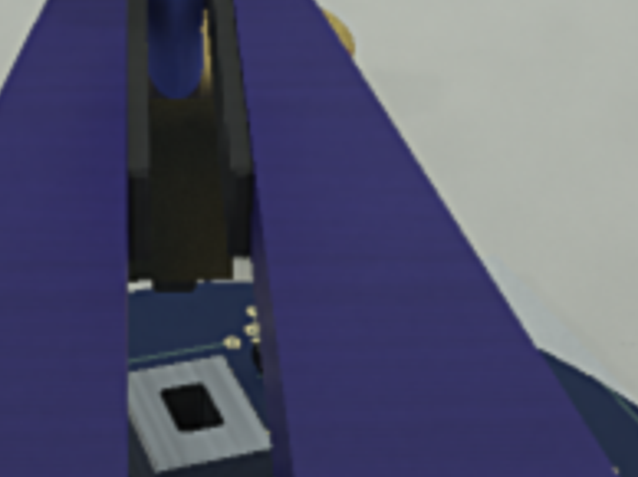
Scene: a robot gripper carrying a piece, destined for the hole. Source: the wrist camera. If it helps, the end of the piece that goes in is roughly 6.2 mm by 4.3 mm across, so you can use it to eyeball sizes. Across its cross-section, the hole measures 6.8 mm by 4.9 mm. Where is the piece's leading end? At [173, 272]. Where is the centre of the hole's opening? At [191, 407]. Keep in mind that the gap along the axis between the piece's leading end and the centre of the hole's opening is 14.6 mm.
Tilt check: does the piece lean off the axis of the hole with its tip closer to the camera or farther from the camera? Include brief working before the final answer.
If it were straight, the piece would be seen about 56° from end-on
It's seen about 47° from end-on
Its top leans 56 - 47 = 9° closer to the camera, so its tip points farther from the camera
Final answer: Farther
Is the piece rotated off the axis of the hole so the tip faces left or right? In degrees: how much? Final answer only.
2° right
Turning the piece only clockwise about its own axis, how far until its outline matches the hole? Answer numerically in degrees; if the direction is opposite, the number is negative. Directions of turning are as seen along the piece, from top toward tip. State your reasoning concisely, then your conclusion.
Across its tip, its midline runs from [153, 273] to [192, 272]
Matched to the hole, that would run from [154, 277] to [191, 268]
So it's rolled about 17° clockwise
Final answer: -17
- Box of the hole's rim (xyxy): [157, 381, 227, 434]
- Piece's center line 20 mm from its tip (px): [174, 106]
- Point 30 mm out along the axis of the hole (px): [209, 139]
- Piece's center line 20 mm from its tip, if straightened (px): [184, 87]
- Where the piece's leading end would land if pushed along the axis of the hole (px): [165, 398]
